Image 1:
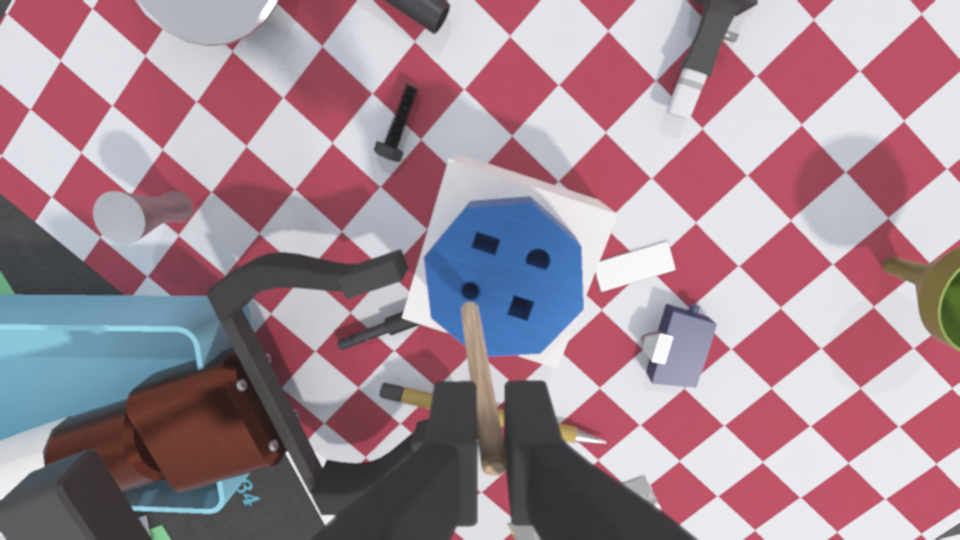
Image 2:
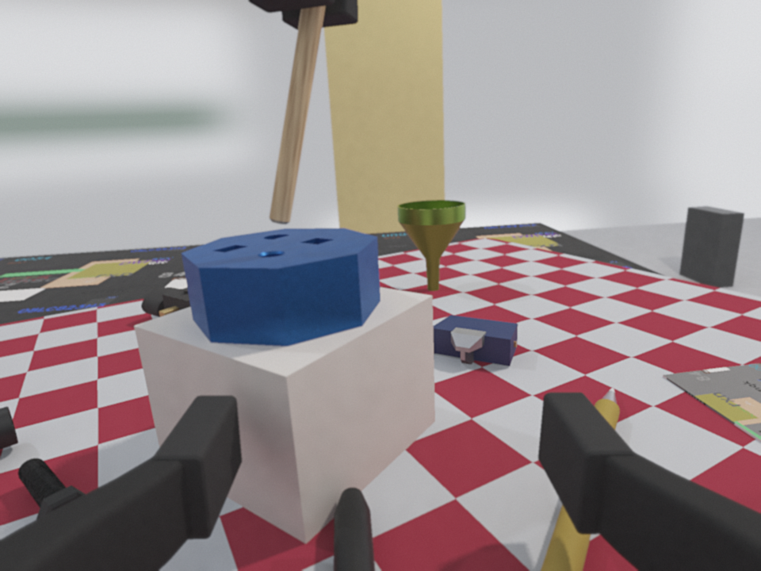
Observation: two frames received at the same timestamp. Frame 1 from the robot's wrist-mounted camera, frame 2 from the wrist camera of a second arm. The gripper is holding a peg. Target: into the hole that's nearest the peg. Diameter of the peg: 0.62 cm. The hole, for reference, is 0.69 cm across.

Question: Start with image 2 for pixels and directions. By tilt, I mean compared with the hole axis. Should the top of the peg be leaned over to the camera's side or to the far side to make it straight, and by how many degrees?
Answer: To the camera's side, 2 degrees.
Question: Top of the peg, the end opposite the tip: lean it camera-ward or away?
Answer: Camera-ward
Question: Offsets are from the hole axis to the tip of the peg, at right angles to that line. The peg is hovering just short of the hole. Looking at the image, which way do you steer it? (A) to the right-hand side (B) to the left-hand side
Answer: B
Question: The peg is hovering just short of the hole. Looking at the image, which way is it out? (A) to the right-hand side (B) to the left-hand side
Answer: A
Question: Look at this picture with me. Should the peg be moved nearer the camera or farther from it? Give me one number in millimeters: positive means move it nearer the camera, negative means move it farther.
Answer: -1.2 mm
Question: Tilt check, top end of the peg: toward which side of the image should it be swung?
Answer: Left
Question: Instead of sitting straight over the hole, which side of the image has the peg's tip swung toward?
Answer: Left
